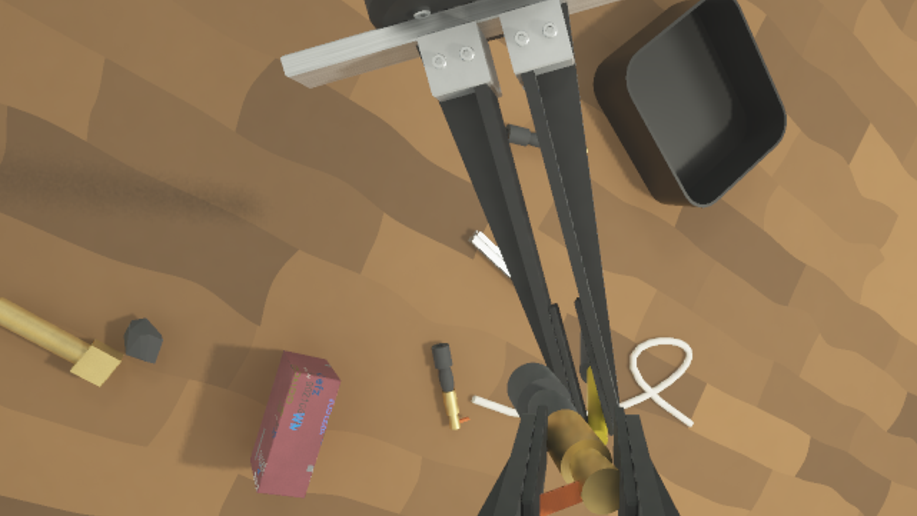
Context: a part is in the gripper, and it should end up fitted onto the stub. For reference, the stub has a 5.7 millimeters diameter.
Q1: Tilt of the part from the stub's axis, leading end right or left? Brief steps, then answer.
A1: Leading end at (531, 386)
50 mm back along its center line: (578, 452)
If it were straight, that would be at (513, 468)
The difference has a component of 63.5 px right
At about 4.93 px/mm, that's 63.5 / 4.93 = 12.9 mm
Its rear end leans asin(12.9 / 50) = 15° that way, so its leading end points left
So: Left
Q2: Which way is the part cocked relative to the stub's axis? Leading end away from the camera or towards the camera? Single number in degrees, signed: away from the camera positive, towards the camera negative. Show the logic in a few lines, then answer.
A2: Leading end at (531, 386)
50 mm back along its center line: (578, 452)
If it were straight, that would be at (513, 468)
The difference has a component of 15.9 px towards the camera
At about 4.54 px/mm, that's 15.9 / 4.54 = 3.5 mm
Its rear end leans asin(3.5 / 50) = 4° that way, so its leading end points away from the camera
So: 4
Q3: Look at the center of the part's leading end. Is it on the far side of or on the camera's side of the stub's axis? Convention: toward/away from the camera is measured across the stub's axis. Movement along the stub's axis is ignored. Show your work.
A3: Leading end at (531, 386), stub at (597, 439)
Gap along the axis ≈ 7.5 mm
Pushed straight on, it lands at (533, 377)
Its miss has a component of 57.5 px towards the camera
Scale that way ≈ 3.29 px/mm
Offset = 57.5 / 3.29 = 17.5 mm
So: Camera's side
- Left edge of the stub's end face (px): (588, 439)
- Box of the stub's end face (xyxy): [588, 430, 607, 449]
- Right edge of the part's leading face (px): (556, 386)
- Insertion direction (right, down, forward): [0.00, -0.24, 0.97]
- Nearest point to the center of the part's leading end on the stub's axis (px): (598, 450)
